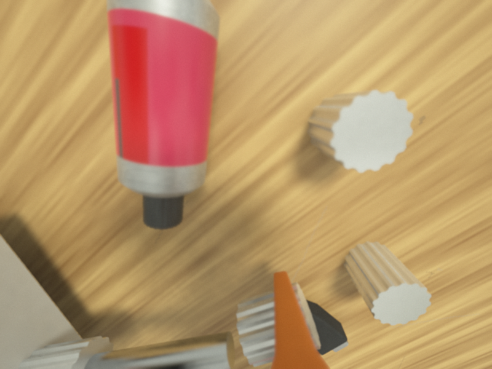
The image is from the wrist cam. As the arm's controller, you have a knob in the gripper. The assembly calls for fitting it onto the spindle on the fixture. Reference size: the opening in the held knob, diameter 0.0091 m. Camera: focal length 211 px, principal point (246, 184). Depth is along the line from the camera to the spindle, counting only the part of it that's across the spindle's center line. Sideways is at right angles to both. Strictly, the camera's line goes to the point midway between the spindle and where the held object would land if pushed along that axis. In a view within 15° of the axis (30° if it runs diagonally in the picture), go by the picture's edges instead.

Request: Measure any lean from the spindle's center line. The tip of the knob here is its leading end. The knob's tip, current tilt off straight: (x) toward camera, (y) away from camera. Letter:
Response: y

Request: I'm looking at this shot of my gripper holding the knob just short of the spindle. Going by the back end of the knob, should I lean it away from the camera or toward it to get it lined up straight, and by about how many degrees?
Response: Away from the camera, 8.8°

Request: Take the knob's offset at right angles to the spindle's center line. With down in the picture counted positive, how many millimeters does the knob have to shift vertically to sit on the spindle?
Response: 3.8 mm

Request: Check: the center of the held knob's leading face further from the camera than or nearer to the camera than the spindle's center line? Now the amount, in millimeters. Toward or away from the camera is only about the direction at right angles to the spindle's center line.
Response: 6.5 mm further

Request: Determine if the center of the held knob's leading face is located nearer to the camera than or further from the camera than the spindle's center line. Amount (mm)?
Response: 6.5 mm further

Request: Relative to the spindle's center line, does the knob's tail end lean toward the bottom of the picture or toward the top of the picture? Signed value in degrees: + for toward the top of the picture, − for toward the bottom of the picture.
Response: +5.8

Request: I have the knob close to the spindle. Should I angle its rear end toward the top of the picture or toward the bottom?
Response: Bottom
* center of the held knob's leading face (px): (248, 331)
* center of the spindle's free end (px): (230, 349)
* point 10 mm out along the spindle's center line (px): (264, 343)
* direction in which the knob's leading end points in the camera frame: [-0.91, 0.39, 0.16]
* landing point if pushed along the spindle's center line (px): (235, 333)
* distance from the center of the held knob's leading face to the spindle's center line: 7.5 mm
